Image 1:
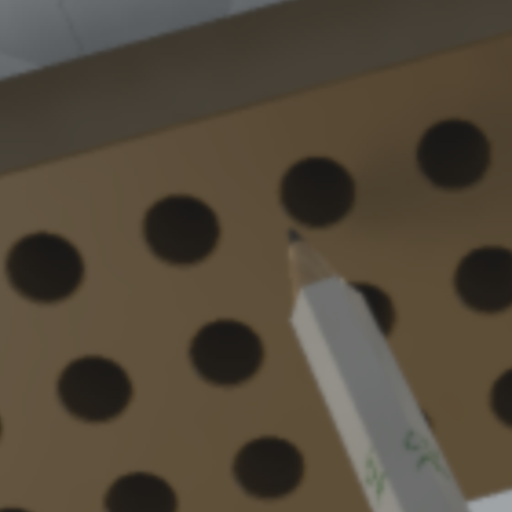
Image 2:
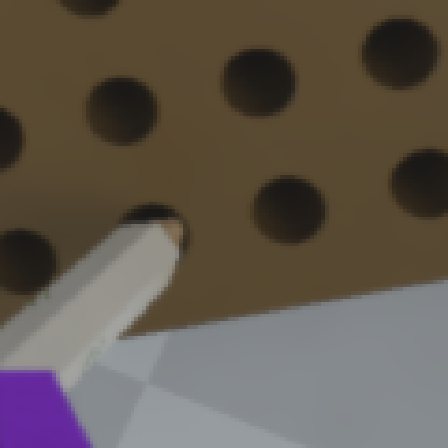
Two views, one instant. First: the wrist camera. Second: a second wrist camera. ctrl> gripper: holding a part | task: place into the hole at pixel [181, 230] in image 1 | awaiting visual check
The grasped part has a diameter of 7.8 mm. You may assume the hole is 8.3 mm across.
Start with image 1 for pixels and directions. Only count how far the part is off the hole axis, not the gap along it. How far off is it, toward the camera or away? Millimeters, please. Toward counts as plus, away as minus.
+3.3 mm
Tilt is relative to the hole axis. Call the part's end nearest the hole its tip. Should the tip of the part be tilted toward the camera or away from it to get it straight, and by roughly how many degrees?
Away from the camera, 5°
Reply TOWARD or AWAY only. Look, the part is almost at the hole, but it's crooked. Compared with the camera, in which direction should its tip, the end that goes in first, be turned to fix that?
AWAY
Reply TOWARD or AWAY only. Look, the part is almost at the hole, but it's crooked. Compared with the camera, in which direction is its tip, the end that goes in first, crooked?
TOWARD
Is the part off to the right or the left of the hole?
It's off to the right.
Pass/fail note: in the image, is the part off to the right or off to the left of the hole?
Off to the right
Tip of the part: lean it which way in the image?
Right
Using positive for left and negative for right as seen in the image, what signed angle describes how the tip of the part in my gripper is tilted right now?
16°
